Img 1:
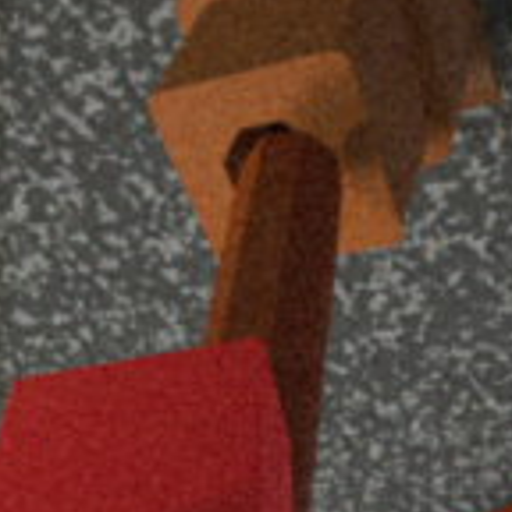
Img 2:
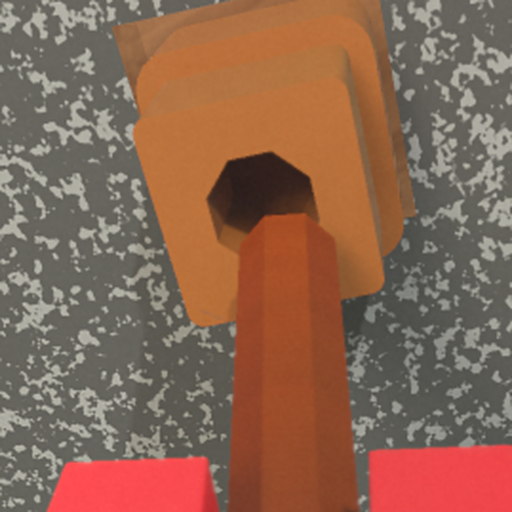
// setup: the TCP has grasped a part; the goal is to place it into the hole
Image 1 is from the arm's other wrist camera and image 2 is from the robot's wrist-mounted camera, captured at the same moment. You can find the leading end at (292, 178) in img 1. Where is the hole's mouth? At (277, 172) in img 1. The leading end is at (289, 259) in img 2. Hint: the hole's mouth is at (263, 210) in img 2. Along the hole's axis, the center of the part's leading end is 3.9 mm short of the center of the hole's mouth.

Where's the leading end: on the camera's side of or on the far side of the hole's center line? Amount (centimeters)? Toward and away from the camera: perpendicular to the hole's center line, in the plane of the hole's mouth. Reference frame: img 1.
Camera's side, 0.29 cm
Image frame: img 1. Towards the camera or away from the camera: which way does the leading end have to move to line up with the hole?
Away
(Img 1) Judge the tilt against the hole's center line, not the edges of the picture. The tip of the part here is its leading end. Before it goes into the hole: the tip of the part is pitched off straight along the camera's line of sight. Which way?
Away from the lens
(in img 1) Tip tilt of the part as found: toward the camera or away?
As found, the tip is tilted 7° away from the camera.
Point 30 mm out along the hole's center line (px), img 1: (154, 468)
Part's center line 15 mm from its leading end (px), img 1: (271, 306)
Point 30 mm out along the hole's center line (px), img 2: (221, 385)
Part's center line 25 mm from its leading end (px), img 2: (294, 477)
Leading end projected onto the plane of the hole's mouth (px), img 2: (291, 242)
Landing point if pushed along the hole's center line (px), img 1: (304, 147)
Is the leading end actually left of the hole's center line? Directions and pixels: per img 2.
No
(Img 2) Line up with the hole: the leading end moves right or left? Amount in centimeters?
Left, 0.25 cm
